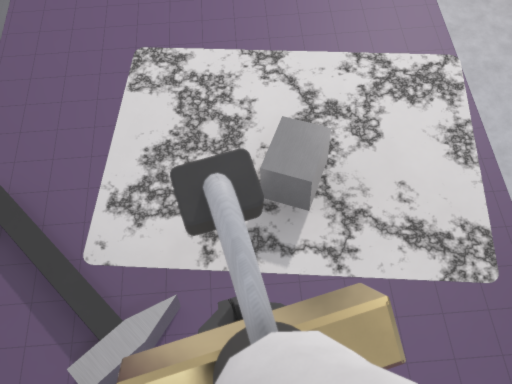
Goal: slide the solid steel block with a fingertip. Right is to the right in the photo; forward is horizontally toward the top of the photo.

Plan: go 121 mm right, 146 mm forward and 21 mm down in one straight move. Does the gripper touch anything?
No.
